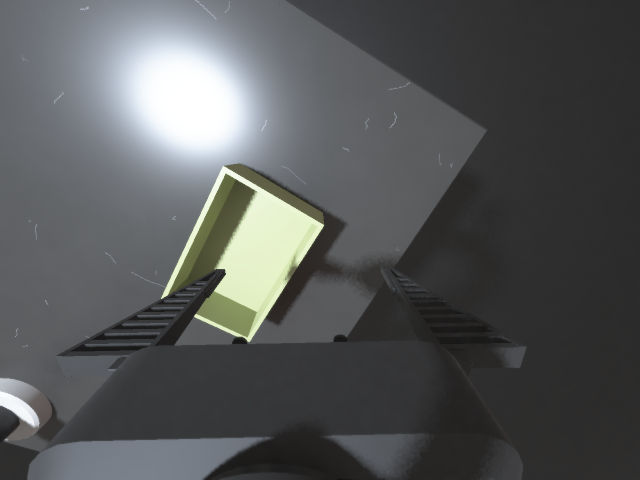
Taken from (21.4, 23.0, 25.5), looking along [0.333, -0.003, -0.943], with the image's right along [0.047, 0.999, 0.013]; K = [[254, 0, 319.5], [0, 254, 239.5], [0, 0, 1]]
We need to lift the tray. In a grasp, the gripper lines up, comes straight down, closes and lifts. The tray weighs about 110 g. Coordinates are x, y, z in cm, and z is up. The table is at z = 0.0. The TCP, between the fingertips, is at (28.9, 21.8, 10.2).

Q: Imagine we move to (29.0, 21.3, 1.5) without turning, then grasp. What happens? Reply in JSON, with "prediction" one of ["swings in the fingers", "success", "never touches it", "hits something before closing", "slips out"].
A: {"prediction": "swings in the fingers"}

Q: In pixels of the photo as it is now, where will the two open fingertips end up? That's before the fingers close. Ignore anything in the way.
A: (250, 233) and (354, 231)

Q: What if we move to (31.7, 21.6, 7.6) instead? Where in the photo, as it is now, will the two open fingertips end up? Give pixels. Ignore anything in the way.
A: (240, 288) and (369, 286)

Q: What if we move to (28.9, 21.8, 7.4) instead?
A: (238, 254) and (371, 252)

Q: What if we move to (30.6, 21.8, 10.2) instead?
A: (230, 294) and (379, 292)

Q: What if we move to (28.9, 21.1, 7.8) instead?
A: (227, 257) and (363, 255)
